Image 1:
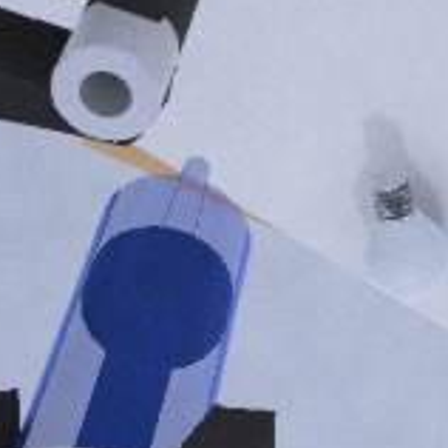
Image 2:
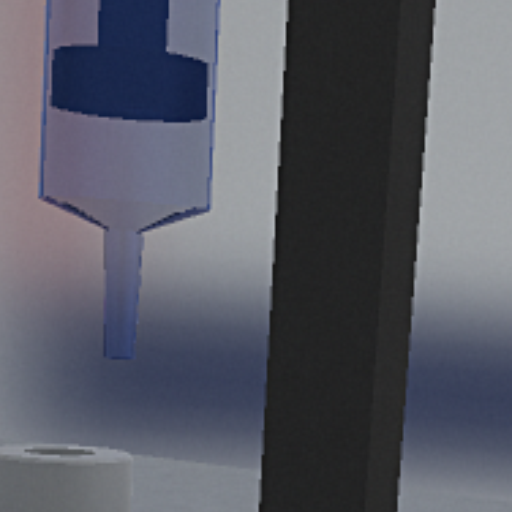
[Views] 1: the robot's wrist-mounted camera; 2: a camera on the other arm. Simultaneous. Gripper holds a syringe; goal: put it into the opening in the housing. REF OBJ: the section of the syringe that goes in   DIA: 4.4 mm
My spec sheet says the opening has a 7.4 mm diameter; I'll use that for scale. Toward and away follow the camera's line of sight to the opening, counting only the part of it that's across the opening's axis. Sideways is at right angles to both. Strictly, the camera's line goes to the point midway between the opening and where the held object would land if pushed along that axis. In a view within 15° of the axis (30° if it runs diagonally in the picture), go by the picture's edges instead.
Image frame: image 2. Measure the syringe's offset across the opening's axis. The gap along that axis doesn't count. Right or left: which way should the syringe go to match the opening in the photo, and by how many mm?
Left, 5.9 mm
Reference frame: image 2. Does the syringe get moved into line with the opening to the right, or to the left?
left
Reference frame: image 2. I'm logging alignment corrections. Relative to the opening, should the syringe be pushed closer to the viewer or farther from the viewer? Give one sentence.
It should be pushed closer to the viewer.
